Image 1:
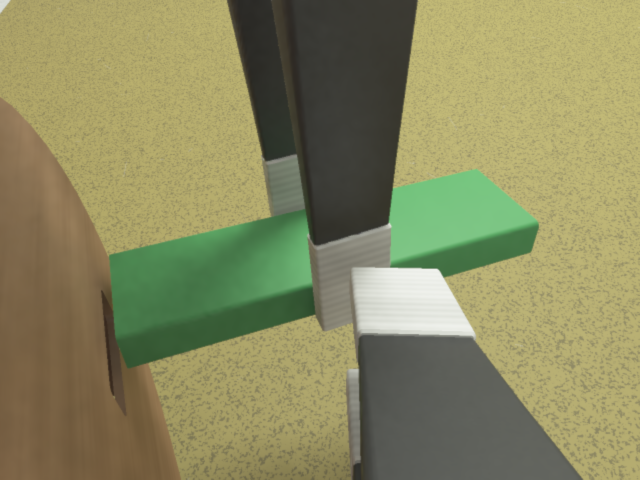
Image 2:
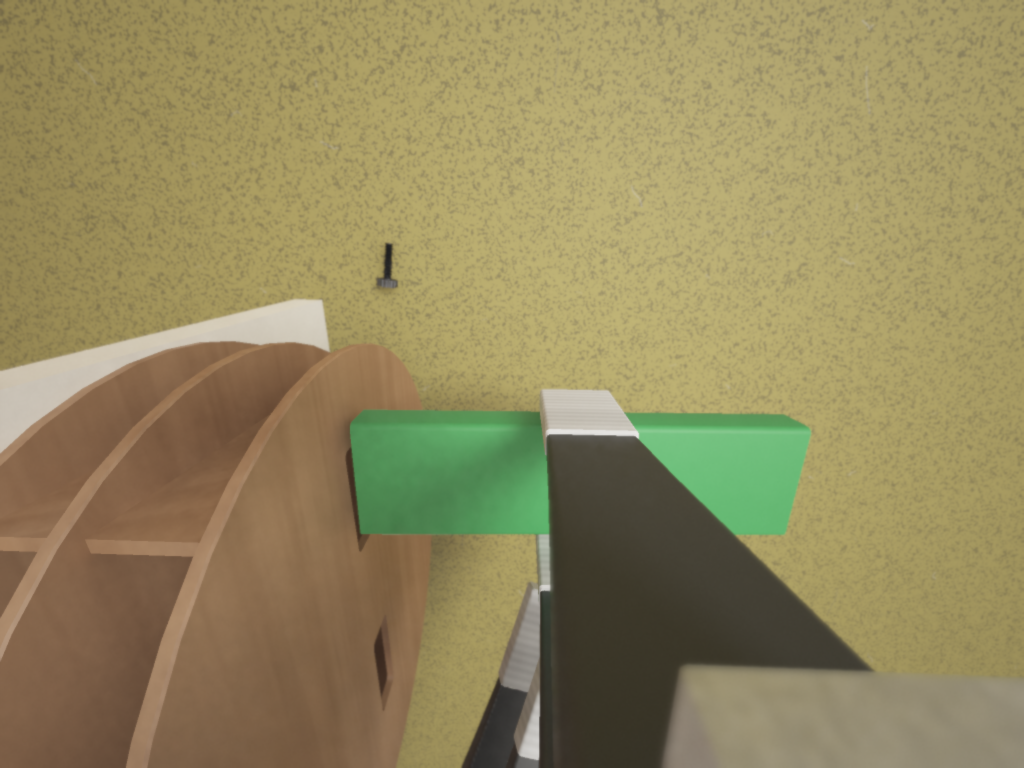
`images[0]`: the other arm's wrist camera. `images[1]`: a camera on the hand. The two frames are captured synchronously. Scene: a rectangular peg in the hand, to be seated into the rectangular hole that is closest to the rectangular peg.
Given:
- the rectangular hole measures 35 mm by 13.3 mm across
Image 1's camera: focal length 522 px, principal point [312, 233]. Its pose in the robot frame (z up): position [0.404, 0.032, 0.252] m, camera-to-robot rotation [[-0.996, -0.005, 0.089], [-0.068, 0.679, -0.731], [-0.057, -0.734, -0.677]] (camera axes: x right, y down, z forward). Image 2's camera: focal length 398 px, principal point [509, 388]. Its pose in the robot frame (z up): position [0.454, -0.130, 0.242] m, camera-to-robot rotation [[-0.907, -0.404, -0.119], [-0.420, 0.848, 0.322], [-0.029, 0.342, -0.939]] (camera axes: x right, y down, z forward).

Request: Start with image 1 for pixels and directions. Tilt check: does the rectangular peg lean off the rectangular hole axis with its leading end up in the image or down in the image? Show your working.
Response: Leading end at [118, 308]
50 mm back along its center line: [291, 263]
If it were straight, that would be at [290, 256]
The difference has a component of 6.8 px down in the image
At about 3.37 px/mm, that's 6.8 / 3.37 = 2.0 mm
Its back end leans asin(2.0 / 50) = 2° that way, so its leading end points up in the image
Answer: up

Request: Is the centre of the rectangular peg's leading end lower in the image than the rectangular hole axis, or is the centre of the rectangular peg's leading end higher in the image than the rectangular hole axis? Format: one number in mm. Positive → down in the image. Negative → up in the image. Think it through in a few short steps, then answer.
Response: Leading end at [118, 308], rectangular hole at [113, 349]
Gap along the axis ≈ 3.3 mm
Pushed straight in, it lands at [105, 312]
Its miss has a component of 38.0 px up in the image
Scale that way ≈ 3.73 px/mm
Offset = 38.0 / 3.73 = 10.2 mm
Answer: -10.2

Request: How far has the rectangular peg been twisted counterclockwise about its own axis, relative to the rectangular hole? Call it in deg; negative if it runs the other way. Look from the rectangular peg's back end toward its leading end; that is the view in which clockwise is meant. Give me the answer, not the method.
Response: -3

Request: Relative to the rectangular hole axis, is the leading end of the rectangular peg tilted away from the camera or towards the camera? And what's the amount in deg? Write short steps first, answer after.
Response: If it were straight, the rectangular peg would be seen about 81° from end-on
It's seen about 83° from end-on
Its back end leans 83 - 81 = 2° away from the camera, so its leading end points towards the camera
Answer: 2 degrees towards

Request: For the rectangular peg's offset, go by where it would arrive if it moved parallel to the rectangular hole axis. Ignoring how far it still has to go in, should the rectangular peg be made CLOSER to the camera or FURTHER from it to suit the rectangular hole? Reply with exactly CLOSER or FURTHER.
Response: CLOSER

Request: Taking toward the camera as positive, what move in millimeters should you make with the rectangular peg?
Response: 4.1 mm

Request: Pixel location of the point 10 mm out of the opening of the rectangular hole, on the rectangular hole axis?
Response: [151, 337]

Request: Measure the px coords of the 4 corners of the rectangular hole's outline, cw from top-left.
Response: [100, 286], [115, 316], [127, 419], [110, 391]

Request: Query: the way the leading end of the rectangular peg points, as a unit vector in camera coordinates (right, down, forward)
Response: [-0.94, 0.23, -0.25]

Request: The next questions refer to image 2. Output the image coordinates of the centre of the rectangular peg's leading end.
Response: [363, 471]

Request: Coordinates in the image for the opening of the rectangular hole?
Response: [361, 493]

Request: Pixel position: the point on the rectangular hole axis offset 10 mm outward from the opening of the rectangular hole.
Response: [393, 494]

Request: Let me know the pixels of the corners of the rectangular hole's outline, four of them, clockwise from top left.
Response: [362, 432], [374, 526], [359, 554], [344, 454]

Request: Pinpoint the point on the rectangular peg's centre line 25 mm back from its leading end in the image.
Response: [449, 472]

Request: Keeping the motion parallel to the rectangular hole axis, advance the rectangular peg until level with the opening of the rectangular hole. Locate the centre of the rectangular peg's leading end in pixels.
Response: [351, 471]

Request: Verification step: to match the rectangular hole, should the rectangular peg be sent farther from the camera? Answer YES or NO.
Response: YES
